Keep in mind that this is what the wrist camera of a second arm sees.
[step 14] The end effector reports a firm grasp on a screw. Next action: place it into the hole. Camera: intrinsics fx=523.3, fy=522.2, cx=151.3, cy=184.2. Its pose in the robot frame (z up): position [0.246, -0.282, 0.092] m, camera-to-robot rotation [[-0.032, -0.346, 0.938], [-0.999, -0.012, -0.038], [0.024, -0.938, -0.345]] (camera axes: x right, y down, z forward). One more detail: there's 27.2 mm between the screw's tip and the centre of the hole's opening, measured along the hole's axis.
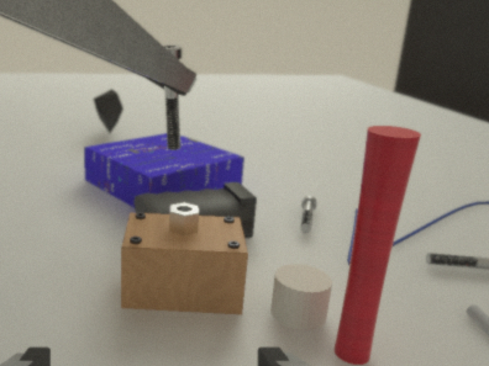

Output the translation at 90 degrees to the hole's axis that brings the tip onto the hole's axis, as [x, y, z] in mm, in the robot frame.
[-1.4, -5.5, 0.0]
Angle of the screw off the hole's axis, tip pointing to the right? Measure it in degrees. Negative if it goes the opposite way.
4.2
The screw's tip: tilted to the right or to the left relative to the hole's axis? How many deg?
right, 4.2°
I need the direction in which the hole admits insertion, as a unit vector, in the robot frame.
[0.00, 0.00, -1.00]
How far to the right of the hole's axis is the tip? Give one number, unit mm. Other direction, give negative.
-5.6
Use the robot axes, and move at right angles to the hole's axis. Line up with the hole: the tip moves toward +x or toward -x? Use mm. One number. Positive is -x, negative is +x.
1.4
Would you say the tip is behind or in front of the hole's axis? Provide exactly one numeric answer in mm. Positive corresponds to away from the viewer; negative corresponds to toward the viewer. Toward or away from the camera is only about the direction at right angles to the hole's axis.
0.9
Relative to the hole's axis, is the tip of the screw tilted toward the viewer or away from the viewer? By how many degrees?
away, 5.2°
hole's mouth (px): [184, 208]
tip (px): [173, 147]
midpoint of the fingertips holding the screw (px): [180, 82]
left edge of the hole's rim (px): [176, 208]
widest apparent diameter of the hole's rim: 16 px
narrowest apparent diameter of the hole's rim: 6 px
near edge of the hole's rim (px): [184, 211]
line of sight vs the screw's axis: 68.9°
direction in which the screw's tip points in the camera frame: [0.05, 0.90, 0.42]
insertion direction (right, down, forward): [-0.02, 0.94, 0.35]
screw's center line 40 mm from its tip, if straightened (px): [177, 50]
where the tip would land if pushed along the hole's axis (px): [171, 207]
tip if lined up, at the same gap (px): [187, 149]
